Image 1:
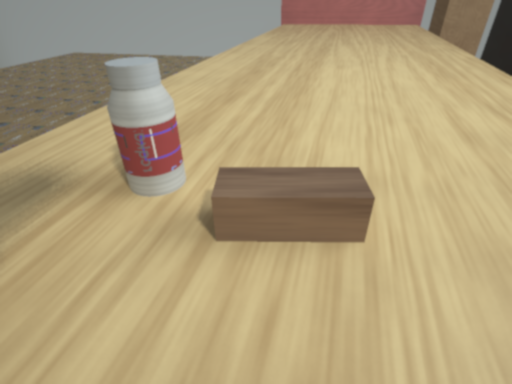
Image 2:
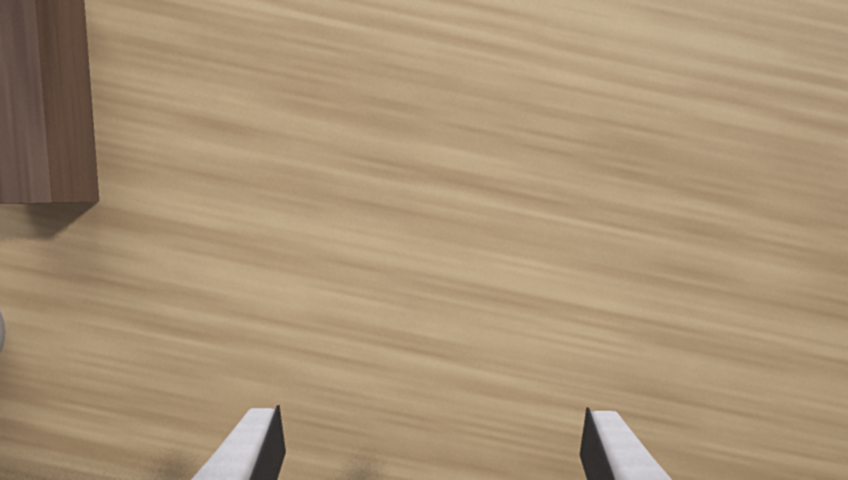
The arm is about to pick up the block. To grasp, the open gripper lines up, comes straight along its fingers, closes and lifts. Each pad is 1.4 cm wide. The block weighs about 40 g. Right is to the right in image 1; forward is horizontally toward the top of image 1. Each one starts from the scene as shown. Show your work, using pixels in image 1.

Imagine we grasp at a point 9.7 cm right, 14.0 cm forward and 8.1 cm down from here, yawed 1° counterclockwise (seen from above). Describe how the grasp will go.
Open fingertips: [293, 239] and [288, 167]
Their height above the table: 1.9 cm
Way in: clear.
The fingers overlap it by 1.3 cm from their tips.
Width at the pads: 2.9 cm
Once gripped, the pads press on it head-on.
Weight: about 40 g
Center of mass: [289, 203]
The pads can hold that.
Answer: It's held firmly, and lifts cleanly.

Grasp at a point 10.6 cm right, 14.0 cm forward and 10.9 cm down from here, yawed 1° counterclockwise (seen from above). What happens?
Open fingertips: [309, 281] and [299, 203]
Their height above the table: -0.9 cm
Way in: a finger hits the table at [284, 191].
Answer: A finger hits the table on the way in.

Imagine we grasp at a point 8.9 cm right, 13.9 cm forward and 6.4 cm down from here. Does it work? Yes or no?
Open fingertips: [274, 210] and [276, 143]
Their height above the table: 3.5 cm
Way in: clear.
Between the pads: nothing. They close 0.5 cm short of it.
Answer: No

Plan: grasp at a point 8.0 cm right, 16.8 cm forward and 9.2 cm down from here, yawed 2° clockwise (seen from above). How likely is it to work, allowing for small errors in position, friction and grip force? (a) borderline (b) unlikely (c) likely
Open fingertips: [252, 220] and [262, 162]
Their height above the table: 0.8 cm
Way in: a finger hits the block at [222, 187].
Answer: b

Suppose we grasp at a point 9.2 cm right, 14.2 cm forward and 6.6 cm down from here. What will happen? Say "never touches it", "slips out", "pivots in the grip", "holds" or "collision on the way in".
Open fingertips: [281, 210] and [281, 144]
Their height above the table: 3.4 cm
Way in: clear.
Between the pads: nothing. They close 0.3 cm short of it.
Answer: never touches it
